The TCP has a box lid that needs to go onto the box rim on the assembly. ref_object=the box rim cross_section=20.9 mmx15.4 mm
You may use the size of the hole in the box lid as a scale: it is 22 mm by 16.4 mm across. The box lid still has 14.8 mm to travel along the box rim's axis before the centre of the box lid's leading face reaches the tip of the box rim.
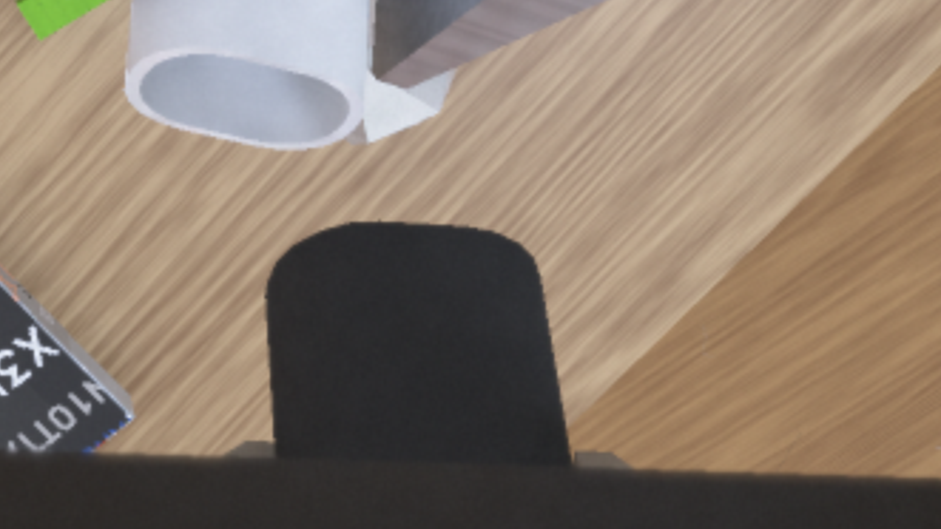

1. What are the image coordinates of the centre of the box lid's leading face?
(402, 292)

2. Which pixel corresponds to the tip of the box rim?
(245, 101)

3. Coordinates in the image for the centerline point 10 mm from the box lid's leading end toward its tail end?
(413, 382)

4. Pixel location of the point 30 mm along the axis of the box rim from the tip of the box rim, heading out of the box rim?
(224, 425)

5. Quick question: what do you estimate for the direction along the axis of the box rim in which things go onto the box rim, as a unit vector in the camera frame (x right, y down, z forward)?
[0.03, -0.96, 0.27]

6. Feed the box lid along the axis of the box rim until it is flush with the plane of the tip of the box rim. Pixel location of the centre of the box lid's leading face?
(408, 141)

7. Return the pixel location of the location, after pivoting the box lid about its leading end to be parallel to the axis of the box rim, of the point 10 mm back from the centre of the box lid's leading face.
(398, 398)

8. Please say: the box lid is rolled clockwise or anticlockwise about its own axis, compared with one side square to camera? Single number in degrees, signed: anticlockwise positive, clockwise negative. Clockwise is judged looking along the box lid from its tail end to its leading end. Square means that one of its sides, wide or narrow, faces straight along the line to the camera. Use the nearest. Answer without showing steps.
-15

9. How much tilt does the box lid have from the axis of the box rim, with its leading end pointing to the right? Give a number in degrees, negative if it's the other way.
-6

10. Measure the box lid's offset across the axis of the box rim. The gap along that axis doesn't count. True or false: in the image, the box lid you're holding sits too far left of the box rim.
False

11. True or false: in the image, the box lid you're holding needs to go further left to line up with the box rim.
True

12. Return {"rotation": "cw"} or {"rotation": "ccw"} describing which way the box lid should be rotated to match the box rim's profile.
{"rotation": "cw"}

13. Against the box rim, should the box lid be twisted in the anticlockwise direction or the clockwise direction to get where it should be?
clockwise

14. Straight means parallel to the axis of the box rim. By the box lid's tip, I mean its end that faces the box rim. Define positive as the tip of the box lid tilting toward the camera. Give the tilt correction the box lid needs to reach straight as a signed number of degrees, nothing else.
17

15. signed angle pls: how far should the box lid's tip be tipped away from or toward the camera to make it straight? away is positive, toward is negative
-17°

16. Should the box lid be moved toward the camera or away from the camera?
toward the camera

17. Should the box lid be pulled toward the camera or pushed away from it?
pulled

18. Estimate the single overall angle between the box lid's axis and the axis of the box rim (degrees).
18°
